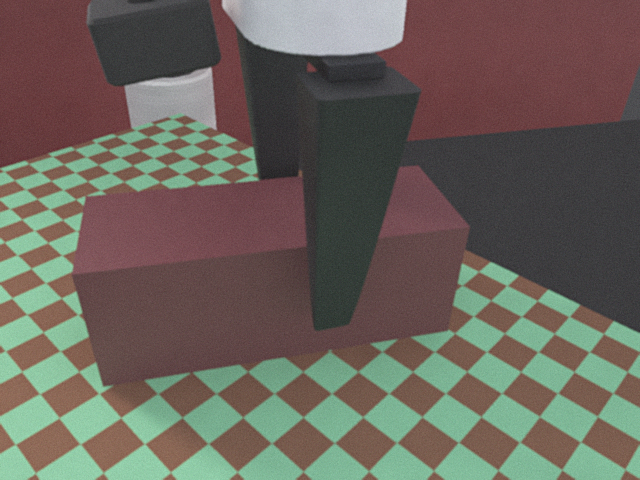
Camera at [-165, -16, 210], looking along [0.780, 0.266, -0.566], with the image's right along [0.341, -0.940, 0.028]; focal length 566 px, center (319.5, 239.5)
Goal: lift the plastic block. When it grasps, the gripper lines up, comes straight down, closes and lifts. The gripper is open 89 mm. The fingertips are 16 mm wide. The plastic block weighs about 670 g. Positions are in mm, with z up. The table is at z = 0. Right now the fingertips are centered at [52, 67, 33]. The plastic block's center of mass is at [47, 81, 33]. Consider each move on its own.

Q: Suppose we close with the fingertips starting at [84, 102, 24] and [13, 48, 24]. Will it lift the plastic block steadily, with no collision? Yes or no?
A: Yes

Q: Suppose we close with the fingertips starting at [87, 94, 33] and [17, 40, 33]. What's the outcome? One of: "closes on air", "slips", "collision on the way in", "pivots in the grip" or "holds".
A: holds

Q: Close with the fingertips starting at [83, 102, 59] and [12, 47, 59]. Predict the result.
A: It's held firmly, and lifts cleanly.

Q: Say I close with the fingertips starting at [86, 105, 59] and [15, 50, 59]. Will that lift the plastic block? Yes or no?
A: Yes

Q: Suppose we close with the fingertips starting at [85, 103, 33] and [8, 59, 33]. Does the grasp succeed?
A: Yes.

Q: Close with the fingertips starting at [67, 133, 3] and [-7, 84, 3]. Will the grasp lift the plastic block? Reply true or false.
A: true
